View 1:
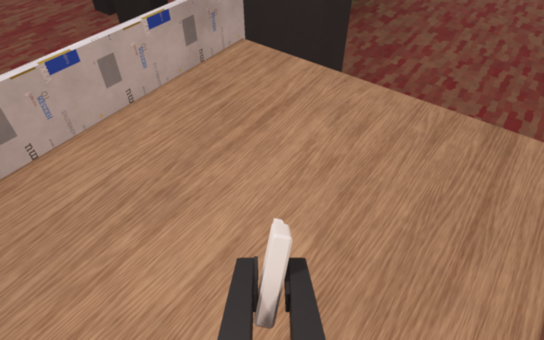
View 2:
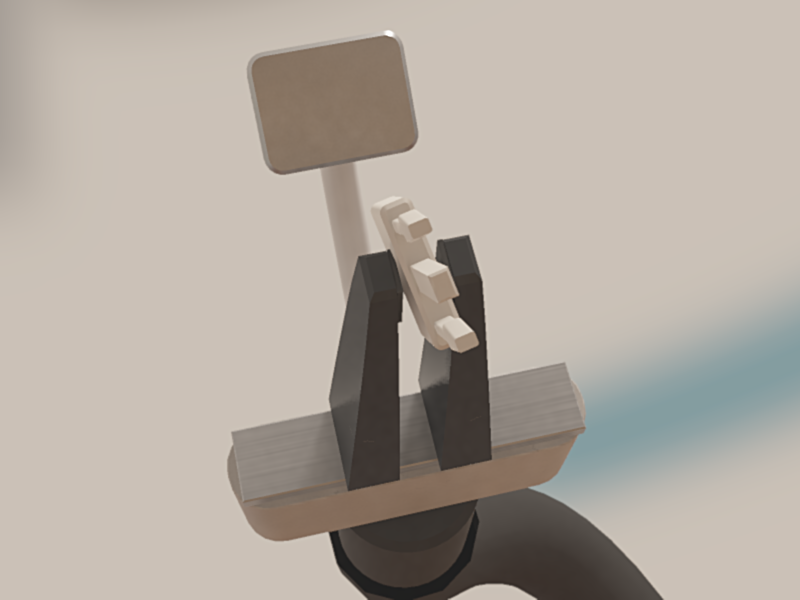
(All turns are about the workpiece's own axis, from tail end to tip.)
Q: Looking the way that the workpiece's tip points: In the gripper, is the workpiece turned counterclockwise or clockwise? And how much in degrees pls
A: 12.0° clockwise
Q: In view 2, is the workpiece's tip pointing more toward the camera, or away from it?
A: Toward
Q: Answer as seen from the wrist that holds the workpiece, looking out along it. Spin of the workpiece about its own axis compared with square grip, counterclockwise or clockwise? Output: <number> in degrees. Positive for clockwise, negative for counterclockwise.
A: 12.0
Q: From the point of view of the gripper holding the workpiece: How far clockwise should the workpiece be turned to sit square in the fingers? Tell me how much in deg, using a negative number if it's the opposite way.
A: -12.0
